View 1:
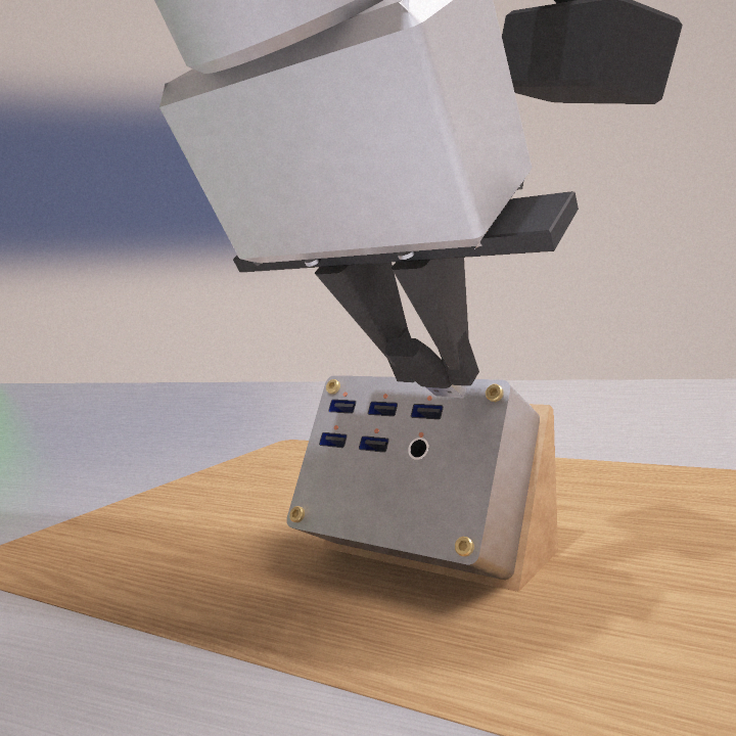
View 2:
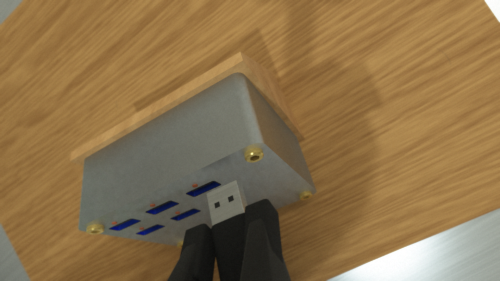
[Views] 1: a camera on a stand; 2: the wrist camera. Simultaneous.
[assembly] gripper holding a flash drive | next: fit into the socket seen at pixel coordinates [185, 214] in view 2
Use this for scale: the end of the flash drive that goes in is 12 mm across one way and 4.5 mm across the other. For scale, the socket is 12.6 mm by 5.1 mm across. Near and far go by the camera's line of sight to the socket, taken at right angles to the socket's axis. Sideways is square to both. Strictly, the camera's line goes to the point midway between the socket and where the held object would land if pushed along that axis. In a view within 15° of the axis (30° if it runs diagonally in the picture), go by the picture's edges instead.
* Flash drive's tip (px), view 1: (450, 391)
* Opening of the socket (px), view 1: (373, 444)
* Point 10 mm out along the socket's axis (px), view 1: (359, 435)
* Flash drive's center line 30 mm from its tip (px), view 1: (413, 357)
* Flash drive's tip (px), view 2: (224, 188)
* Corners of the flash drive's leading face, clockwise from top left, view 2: (205, 193), (235, 179), (242, 183), (212, 196)
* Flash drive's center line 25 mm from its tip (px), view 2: (240, 262)
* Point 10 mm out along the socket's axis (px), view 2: (188, 237)
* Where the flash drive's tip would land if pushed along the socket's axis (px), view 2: (220, 172)
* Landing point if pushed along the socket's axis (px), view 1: (458, 397)

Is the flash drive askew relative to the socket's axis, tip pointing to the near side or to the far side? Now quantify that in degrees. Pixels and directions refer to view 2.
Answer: Far side, 1°

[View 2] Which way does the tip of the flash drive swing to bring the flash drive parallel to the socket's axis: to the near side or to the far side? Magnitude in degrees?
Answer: Near side, 1°

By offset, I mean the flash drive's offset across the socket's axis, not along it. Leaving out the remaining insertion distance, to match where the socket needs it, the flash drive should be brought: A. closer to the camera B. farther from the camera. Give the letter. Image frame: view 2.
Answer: B

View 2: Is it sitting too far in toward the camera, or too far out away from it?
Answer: Too far in toward the camera

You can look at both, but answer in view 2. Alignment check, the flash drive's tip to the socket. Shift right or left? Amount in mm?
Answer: Left, 16 mm

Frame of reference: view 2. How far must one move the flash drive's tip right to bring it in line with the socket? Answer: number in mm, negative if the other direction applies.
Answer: -16

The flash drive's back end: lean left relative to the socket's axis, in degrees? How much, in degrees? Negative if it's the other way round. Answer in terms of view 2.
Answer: -1

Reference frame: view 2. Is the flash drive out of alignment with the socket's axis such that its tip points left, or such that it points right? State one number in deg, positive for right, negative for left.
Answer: -1

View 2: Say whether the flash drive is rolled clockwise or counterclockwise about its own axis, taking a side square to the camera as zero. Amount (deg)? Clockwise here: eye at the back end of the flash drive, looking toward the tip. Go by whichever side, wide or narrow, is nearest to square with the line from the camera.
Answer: Counterclockwise, 26°

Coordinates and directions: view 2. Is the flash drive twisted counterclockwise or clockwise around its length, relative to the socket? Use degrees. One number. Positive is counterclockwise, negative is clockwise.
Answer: -2

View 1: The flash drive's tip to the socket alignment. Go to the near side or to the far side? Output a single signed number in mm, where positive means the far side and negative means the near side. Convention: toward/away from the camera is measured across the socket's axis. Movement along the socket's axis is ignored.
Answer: 20

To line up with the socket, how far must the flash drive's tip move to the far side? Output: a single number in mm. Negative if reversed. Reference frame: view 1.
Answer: 20
